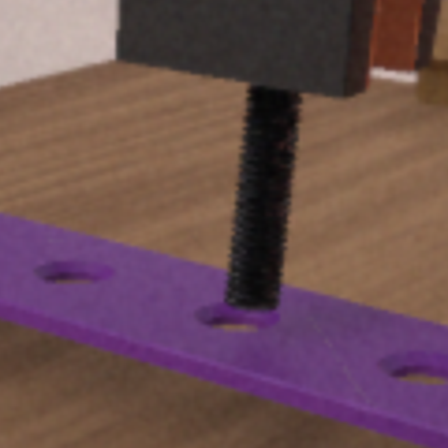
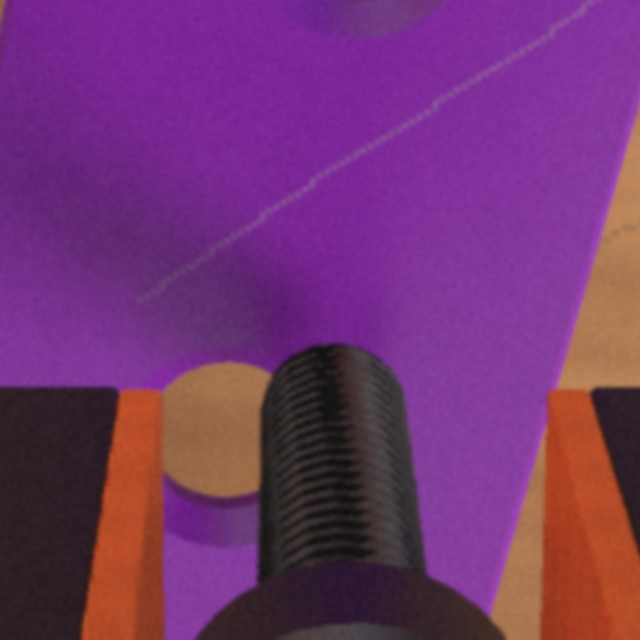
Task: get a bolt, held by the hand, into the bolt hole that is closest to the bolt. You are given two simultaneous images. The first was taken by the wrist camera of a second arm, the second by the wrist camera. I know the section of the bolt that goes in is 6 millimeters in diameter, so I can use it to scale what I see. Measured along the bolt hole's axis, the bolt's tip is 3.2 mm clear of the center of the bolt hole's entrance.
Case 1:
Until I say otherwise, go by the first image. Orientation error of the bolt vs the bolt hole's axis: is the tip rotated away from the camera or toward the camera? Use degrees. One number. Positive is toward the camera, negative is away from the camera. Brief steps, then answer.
If it were straight, the bolt would be seen about 72° from end-on
It's seen about 73° from end-on
Its tail end leans 73 - 72 = 1° away from the camera, so its tip points toward the camera
Answer: 1
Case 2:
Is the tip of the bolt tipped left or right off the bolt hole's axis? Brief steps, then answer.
Tip at (251, 303)
20 mm back along its center line: (272, 114)
If it were straight, that would be at (258, 114)
The difference has a component of 13.4 px right
At about 10.0 px/mm, that's 13.4 / 10.0 = 1.3 mm
Its tail end leans asin(1.3 / 20) = 4° that way, so its tip points left
Answer: Left
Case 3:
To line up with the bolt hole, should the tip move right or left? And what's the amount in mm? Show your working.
Tip at (251, 303), bolt hole at (236, 316)
Gap along the axis ≈ 3.2 mm
Pushed straight in, it lands at (250, 332)
Its miss has a component of 14.4 px right
Scale that way ≈ 9.46 px/mm
Offset = 14.4 / 9.46 = 1.5 mm
Answer: Left, 1.5 mm
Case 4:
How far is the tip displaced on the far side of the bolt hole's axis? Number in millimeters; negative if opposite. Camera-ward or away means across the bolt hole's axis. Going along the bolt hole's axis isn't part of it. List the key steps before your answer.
The first image: tip at (251, 303), bolt hole at (236, 316)
The second image: tip at (332, 407), bolt hole at (227, 448)
Let g be the gap along the axis, d the offset away from the first image's camera, and s the offset to the right in the first image
s ≈ 1.5 mm
In the first image it looks 1.3 mm out along the axis: 0.95 g + 0.32 d = 1.3
In the second image it looks 4.4 mm across the axis (right is positive): -0.93 d - 0.37 s = 4.4
Solving: g = 3.2 mm, d = -5.3 mm
Answer: -5.3
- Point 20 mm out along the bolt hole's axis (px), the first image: (243, 133)
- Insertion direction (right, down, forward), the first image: [0.00, 0.94, 0.35]
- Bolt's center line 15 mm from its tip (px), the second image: (342, 586)
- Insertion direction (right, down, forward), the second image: [-0.04, -0.29, 0.96]
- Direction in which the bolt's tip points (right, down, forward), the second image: [0.00, -0.24, 0.97]
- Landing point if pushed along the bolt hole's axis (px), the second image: (328, 371)
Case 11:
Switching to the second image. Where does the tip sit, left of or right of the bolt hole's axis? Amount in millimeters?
Right, 4.5 mm
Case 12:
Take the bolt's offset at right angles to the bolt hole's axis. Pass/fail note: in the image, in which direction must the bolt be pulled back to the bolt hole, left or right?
Left
